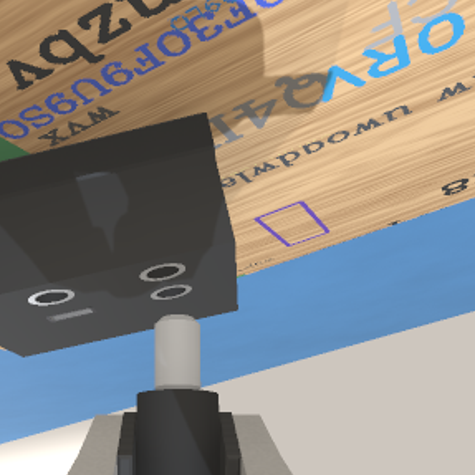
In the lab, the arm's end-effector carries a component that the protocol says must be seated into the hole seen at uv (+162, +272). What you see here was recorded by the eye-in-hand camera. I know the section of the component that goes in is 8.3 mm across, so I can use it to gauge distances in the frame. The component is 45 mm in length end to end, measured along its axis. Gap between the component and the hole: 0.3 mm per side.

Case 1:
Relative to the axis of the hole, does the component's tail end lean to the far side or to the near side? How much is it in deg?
1° to the near side
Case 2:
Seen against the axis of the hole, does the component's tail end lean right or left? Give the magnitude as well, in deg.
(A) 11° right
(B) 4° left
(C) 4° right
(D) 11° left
D
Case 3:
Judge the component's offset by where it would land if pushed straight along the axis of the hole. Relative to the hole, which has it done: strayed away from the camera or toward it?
toward
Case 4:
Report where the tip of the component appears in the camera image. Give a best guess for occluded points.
(177, 318)
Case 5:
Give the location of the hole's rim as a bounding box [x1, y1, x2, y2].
[146, 265, 179, 278]
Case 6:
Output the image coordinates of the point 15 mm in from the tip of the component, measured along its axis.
(177, 400)
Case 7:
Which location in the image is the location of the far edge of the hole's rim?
(163, 277)
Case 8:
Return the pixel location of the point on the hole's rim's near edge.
(161, 266)
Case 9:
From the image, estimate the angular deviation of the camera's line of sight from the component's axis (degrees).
75
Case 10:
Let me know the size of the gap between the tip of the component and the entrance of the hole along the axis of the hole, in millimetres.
24
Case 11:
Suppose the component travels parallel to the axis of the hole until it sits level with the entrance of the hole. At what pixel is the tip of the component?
(153, 201)
